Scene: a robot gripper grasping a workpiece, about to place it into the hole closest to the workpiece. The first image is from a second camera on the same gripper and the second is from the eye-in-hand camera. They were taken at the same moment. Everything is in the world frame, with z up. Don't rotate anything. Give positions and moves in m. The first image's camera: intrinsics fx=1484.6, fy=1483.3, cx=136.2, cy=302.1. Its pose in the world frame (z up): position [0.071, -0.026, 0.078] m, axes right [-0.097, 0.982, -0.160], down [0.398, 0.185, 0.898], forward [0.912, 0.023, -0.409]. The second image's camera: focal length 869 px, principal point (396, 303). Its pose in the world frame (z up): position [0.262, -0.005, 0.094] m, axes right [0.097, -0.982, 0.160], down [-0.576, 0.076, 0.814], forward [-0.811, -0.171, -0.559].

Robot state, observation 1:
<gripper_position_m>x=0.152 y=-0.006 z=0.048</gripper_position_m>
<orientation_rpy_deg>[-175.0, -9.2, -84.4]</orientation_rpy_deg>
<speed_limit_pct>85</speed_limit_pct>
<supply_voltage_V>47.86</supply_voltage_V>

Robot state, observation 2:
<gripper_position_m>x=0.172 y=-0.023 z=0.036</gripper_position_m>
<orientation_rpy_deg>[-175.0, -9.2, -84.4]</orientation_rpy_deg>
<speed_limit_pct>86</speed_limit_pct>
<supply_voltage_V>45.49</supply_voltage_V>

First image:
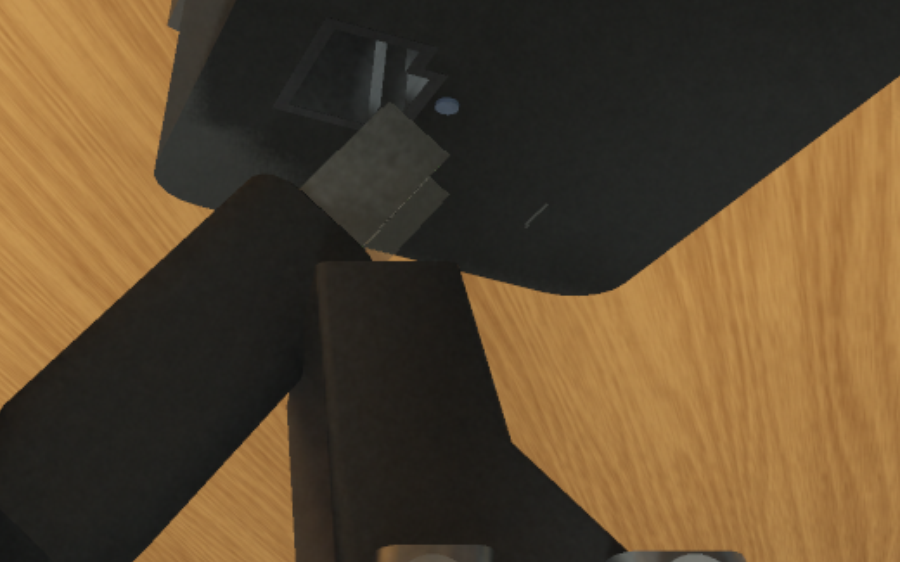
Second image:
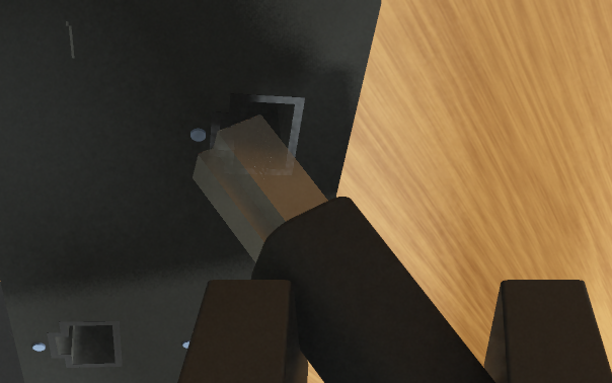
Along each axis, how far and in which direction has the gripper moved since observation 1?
x=0.020 y=-0.017 z=-0.012

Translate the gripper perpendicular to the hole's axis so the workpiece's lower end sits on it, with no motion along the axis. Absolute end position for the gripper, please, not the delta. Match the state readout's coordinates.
x=0.169 y=-0.028 z=0.036

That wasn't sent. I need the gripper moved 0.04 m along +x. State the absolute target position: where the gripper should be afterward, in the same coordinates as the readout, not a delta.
x=0.212 y=-0.023 z=0.036
